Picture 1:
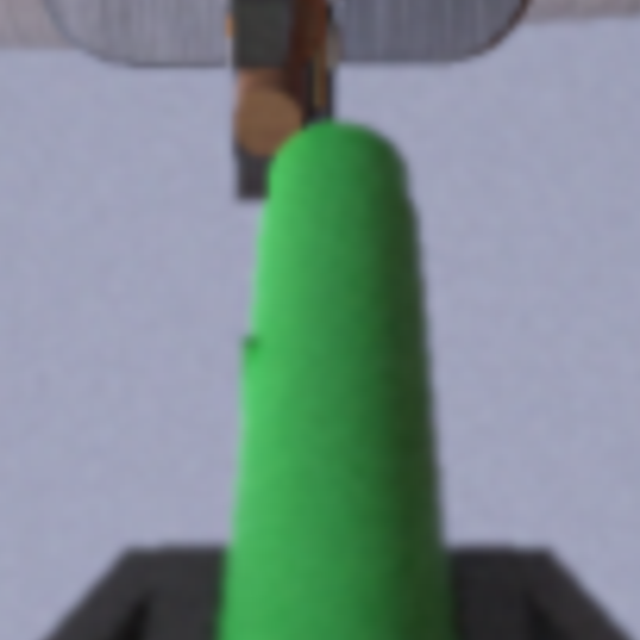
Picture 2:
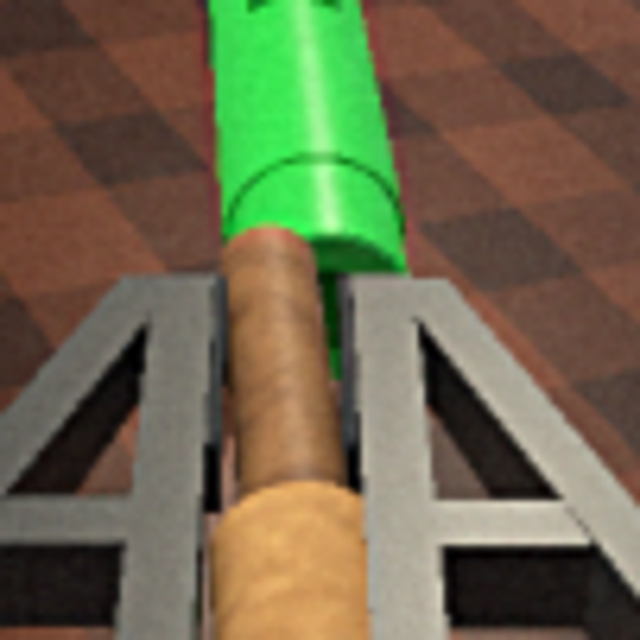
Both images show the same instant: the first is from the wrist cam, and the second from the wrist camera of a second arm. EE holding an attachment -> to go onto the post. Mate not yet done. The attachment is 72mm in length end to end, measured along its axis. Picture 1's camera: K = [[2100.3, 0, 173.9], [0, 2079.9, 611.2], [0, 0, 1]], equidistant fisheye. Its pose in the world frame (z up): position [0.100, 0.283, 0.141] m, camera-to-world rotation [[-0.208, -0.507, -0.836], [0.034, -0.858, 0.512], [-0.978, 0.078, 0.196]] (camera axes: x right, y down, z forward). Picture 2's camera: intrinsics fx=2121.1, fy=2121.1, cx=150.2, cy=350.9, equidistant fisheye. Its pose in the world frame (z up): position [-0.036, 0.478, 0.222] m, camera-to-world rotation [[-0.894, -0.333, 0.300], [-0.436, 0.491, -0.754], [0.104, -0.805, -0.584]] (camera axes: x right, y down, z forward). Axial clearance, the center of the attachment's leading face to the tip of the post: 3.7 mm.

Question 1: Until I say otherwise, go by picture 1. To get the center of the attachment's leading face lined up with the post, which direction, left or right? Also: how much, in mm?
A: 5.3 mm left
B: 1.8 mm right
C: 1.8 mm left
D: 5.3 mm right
A
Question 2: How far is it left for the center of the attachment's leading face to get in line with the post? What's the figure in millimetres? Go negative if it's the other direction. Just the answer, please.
5.3
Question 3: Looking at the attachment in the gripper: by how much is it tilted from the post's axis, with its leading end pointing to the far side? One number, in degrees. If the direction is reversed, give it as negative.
-0.8
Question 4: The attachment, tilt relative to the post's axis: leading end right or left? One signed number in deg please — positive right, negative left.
0.3
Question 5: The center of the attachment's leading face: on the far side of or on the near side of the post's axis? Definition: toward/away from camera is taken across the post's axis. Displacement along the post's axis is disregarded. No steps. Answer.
Far side
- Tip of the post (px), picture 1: (267, 123)
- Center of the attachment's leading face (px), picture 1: (340, 185)
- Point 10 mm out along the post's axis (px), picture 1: (263, 171)
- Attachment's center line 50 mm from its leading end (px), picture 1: (338, 556)
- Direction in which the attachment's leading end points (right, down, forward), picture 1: [0.07, -0.55, 0.83]
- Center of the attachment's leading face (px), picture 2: (324, 311)
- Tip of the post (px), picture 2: (267, 266)
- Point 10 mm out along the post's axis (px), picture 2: (256, 177)
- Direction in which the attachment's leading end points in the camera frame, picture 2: [0.00, 0.54, -0.84]
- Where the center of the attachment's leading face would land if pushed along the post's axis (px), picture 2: (329, 346)
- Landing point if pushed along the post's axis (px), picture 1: (339, 167)
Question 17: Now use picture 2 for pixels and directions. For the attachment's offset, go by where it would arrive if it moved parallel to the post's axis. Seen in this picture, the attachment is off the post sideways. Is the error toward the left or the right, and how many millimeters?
Toward the right, 2.7 mm
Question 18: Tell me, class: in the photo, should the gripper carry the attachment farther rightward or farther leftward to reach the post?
It should carry it farther leftward.
